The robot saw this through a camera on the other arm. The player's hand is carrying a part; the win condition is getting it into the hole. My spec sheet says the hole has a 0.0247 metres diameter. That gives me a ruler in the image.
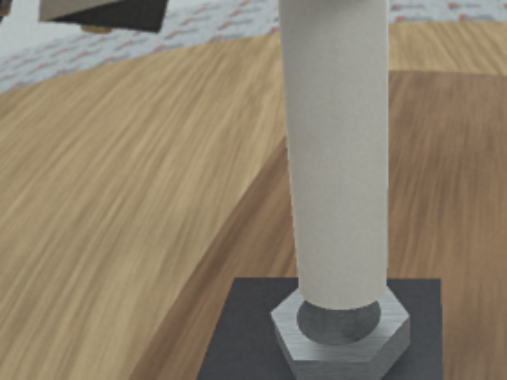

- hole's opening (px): [338, 314]
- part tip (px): [342, 284]
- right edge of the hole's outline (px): [380, 308]
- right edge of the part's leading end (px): [386, 281]
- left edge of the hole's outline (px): [296, 319]
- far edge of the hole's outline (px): [335, 286]
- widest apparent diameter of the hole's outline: 85 px
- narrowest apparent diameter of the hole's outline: 59 px
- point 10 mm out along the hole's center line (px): [335, 288]
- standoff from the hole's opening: 1.25 cm
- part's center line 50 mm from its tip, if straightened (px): [321, 113]
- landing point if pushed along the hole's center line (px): [346, 317]
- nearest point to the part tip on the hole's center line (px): [334, 281]
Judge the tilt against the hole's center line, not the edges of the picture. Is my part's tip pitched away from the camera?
No.
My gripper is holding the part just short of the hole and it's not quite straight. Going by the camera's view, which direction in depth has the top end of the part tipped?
Away from the camera
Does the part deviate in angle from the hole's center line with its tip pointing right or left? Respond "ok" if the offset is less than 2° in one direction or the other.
left
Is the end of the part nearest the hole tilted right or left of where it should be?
left
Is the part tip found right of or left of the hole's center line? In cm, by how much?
right, 0.22 cm
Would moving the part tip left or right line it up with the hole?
left
